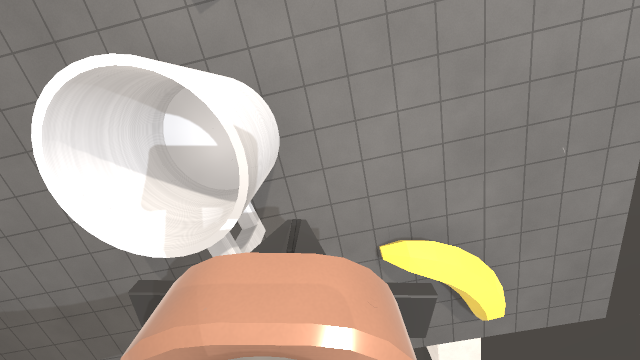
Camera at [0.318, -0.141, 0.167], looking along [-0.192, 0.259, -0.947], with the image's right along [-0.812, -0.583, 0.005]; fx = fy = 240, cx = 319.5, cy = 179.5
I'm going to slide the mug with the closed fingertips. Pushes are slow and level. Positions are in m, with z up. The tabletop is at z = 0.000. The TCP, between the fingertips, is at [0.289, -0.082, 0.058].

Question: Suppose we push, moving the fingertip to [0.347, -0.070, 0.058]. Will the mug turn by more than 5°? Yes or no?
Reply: Yes

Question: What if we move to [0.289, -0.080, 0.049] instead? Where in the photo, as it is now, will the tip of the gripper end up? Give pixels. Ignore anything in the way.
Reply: [296, 225]

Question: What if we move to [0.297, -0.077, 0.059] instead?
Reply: [278, 230]
